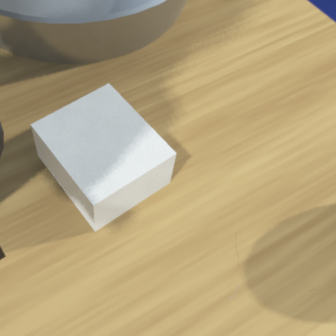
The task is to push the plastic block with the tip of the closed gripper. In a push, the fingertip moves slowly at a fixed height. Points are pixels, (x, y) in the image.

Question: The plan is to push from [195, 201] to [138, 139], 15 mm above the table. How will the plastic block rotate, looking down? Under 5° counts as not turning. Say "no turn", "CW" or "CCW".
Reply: CCW
